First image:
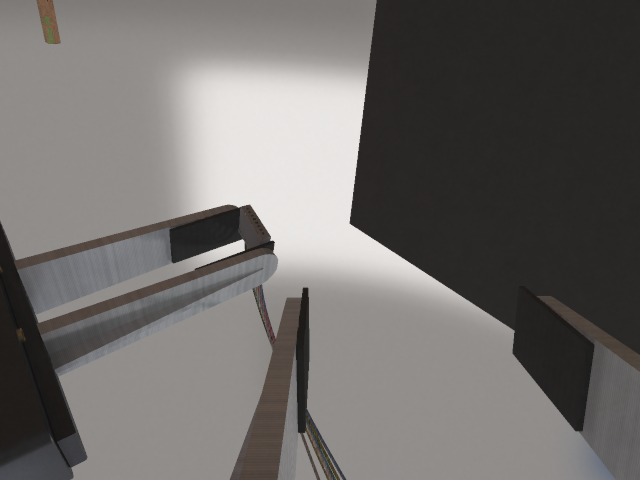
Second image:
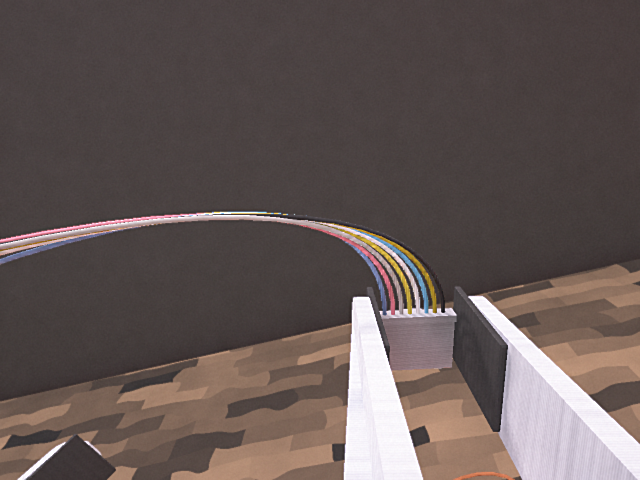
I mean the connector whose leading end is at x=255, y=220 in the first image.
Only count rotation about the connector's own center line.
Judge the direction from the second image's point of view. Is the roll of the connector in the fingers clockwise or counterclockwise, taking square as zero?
counterclockwise

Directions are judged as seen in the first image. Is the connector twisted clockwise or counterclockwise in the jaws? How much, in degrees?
clockwise, 5°

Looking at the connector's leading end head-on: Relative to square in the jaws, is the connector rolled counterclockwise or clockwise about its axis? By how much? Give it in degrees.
clockwise, 5°

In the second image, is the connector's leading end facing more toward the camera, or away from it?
away
